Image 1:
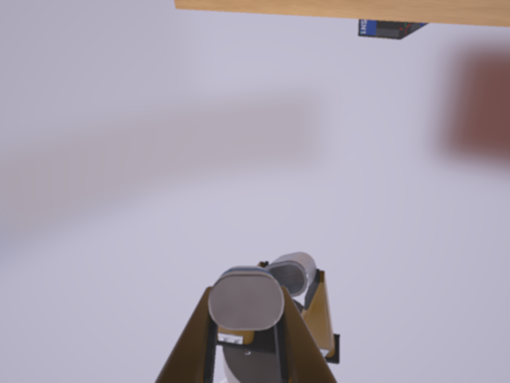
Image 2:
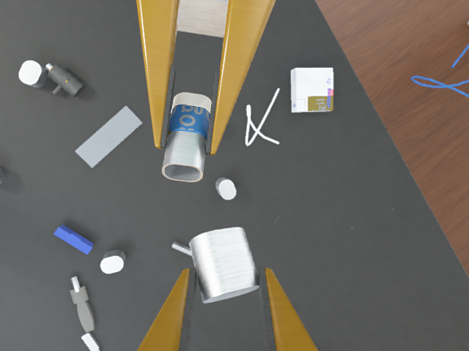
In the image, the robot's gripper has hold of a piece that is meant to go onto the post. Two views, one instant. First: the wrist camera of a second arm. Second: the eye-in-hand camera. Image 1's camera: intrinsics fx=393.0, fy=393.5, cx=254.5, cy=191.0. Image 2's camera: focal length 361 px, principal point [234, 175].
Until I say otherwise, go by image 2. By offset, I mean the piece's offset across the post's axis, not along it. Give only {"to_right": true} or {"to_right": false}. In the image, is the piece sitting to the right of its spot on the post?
{"to_right": true}

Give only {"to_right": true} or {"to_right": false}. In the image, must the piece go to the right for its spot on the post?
{"to_right": false}

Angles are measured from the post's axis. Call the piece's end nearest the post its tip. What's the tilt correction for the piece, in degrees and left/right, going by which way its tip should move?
19° right

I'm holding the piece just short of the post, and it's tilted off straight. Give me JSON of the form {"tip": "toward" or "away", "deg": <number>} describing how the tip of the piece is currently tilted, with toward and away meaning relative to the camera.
{"tip": "toward", "deg": 9}

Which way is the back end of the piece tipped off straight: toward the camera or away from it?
The back end is tipped away from the camera.

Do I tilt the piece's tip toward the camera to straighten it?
No.
